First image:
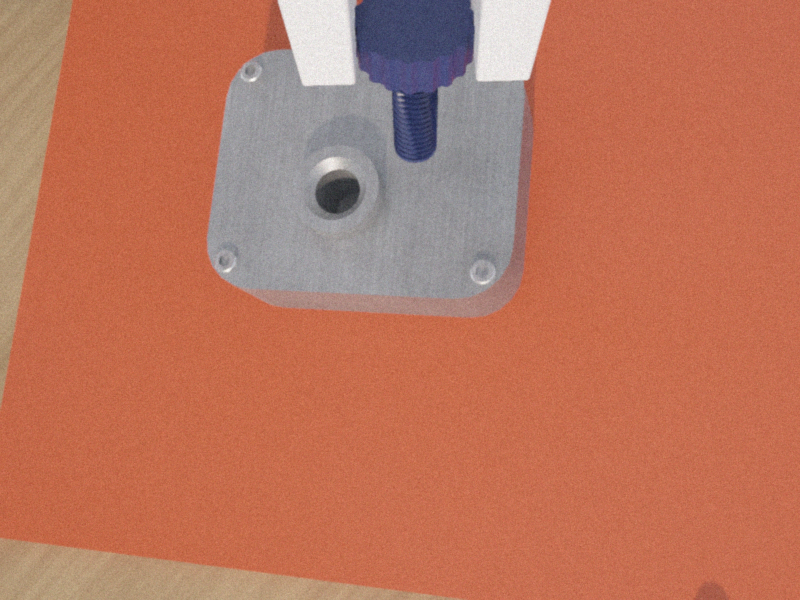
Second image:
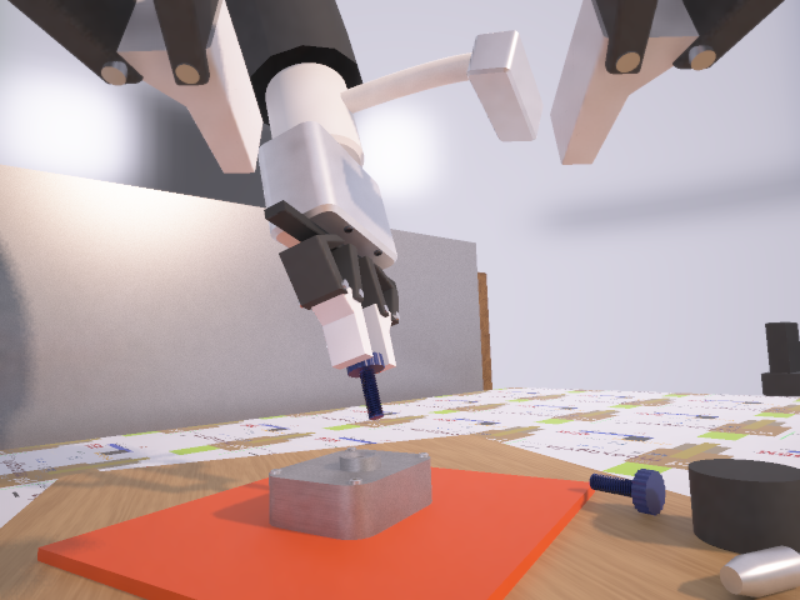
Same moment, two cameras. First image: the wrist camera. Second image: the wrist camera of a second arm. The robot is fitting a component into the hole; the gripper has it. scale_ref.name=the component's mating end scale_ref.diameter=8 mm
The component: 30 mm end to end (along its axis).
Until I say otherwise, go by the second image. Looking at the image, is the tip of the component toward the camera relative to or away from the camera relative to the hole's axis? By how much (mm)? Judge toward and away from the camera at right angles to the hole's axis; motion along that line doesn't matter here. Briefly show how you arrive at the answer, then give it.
The second image: tip at [376, 417], hole at [360, 454]
The first image: tip at [415, 147], hole at [334, 188]
Let g be the gap along the axis, d the offset away from the second image's camera, and s the offset to the right in the second image
s ≈ 8.1 mm
In the second image it looks 16.6 mm out along the axis: 0.98 g + 0.19 d = 16.6
In the first image it looks 16.0 mm across the axis (right is positive): 0.98 d - 0.21 s = 16.0
Solving: g = 13.4 mm, d = 18.1 mm
Final answer: Away, 18.1 mm
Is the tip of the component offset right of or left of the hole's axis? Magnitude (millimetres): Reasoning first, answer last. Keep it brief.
Tip at [376, 417], hole at [360, 454]
Gap along the axis ≈ 13.5 mm
Pushed straight in, it lands at [377, 446]
Its miss has a component of 17.5 px right
Scale that way ≈ 2.15 px/mm
Offset = 17.5 / 2.15 = 8.1 mm
Final answer: Right, 8.1 mm
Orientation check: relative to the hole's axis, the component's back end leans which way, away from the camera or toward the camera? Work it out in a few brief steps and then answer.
If it were straight, the component would be seen about 83° from end-on
It's seen about 102° from end-on
Its back end leans 102 - 83 = 19° away from the camera, so its tip points toward the camera
Final answer: Away
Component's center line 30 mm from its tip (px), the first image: [414, 20]
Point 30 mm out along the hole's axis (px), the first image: [281, 132]
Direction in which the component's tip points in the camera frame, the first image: [0.02, 0.50, 0.87]
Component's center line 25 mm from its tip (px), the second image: [366, 369]
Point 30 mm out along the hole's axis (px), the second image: [358, 386]
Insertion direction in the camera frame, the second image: [0.04, 1.00, -0.09]
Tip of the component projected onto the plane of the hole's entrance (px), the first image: [430, 172]
